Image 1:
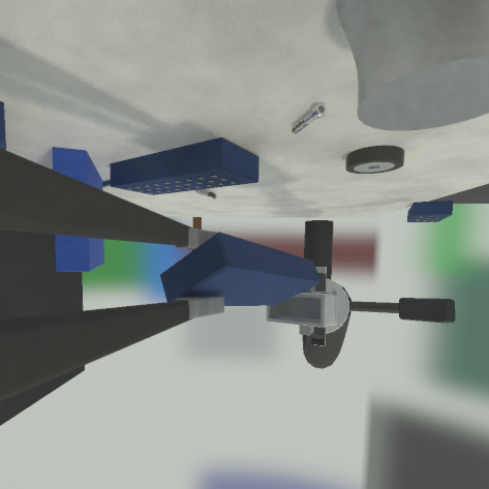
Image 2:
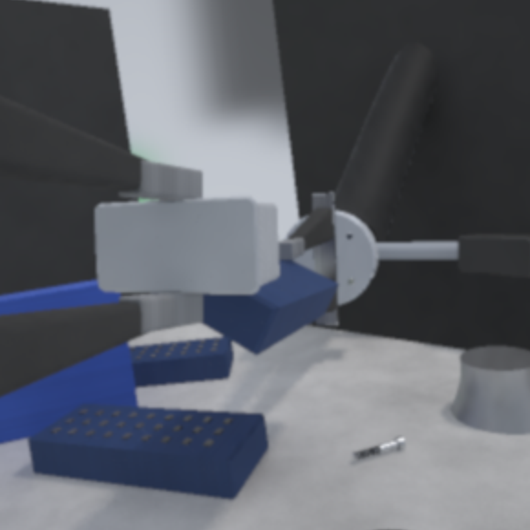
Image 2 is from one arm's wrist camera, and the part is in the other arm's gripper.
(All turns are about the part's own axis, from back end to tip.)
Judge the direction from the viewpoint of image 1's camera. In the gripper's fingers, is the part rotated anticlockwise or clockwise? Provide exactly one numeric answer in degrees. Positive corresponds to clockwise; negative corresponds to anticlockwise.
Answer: -26.6
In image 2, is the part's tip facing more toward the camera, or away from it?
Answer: Toward
